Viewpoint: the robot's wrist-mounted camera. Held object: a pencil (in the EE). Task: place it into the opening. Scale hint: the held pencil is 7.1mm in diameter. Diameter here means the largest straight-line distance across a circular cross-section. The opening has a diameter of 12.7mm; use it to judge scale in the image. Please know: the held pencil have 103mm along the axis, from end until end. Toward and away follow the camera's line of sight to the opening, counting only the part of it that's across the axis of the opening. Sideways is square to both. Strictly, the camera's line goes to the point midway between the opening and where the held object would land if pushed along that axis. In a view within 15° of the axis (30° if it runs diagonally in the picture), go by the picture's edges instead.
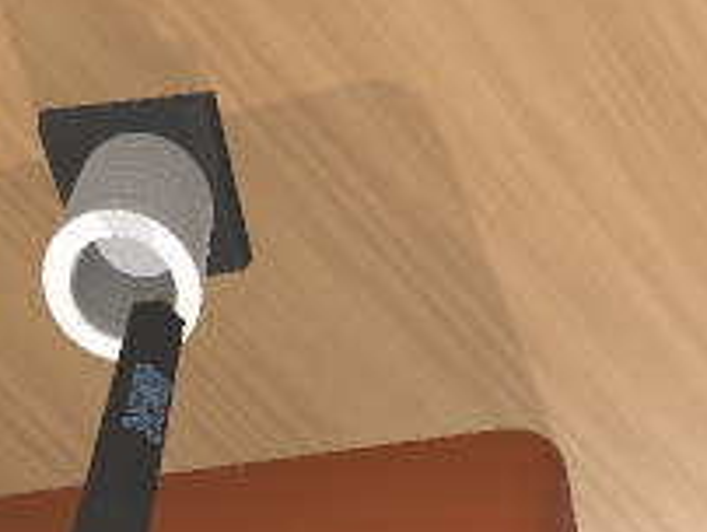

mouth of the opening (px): (122, 289)
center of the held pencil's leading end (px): (161, 296)
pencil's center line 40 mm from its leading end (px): (124, 468)
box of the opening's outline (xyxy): [68, 236, 175, 339]
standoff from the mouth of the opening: 0.2 mm
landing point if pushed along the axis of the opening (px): (162, 295)
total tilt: 0°
